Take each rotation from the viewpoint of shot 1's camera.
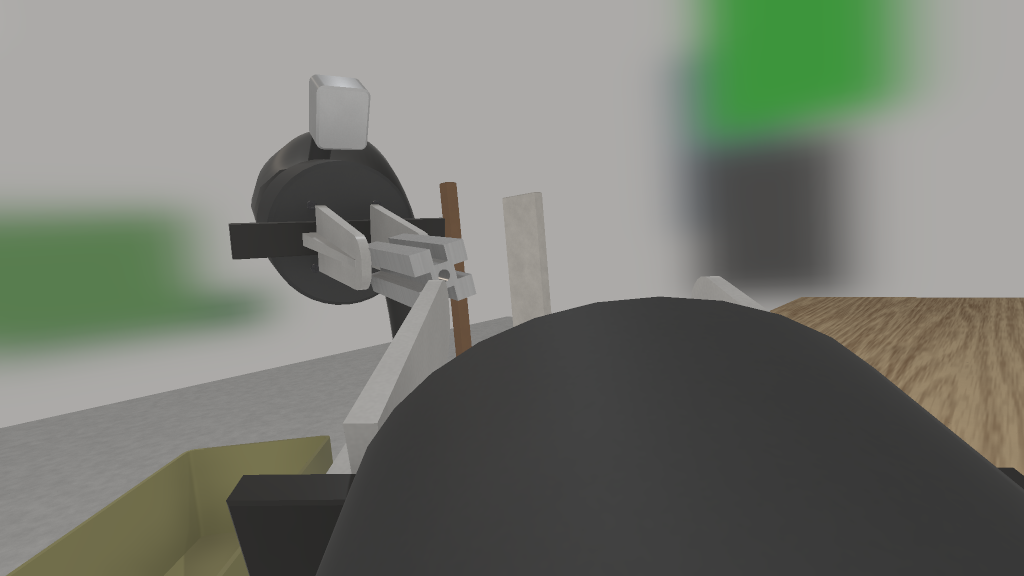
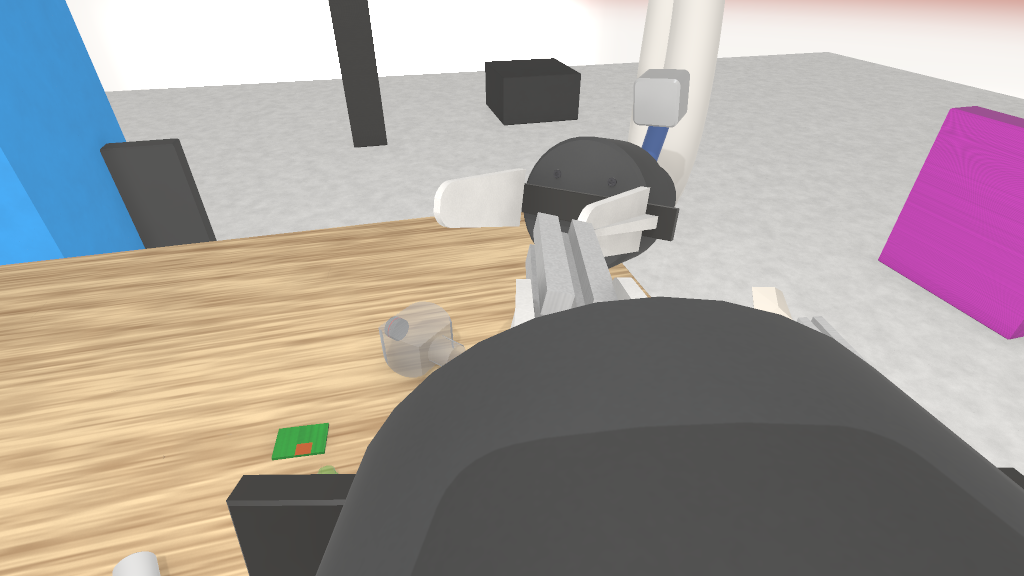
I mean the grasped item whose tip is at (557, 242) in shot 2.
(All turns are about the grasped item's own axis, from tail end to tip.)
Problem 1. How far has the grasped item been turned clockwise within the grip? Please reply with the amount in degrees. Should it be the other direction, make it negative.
-13.2
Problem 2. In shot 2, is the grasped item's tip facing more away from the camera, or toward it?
Away
